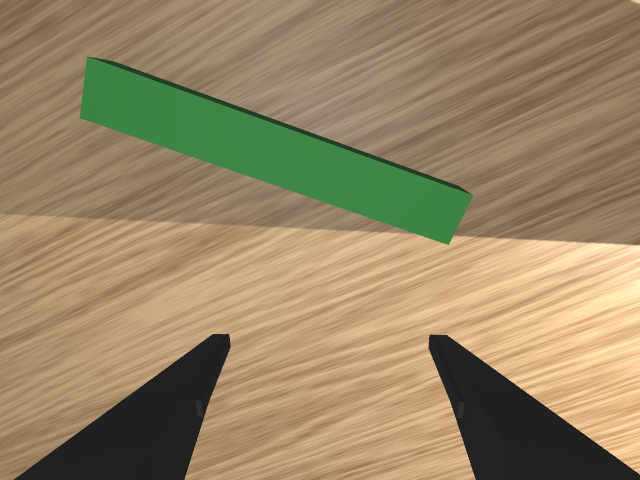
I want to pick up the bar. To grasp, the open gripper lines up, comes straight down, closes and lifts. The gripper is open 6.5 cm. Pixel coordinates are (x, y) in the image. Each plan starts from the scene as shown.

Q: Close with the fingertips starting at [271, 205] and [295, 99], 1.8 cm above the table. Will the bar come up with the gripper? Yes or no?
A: Yes

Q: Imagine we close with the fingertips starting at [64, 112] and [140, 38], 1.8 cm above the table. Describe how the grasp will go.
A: It slips out as the fingers close.

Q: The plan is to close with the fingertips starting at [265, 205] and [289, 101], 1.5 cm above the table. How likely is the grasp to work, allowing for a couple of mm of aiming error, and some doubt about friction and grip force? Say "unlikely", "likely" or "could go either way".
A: likely

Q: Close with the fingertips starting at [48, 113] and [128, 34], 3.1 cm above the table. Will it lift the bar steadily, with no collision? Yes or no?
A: No

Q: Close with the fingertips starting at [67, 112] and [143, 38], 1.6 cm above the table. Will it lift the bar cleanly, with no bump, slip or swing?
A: No

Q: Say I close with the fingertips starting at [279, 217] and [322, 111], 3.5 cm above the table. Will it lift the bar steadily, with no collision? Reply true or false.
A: false

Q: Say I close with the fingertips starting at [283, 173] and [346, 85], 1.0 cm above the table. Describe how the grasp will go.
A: A finger hits the bar on the way in.

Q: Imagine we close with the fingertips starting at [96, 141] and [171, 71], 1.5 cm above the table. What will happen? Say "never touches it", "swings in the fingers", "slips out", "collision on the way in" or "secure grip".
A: swings in the fingers

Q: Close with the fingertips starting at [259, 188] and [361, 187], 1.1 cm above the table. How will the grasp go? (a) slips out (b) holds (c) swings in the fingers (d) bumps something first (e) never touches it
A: d
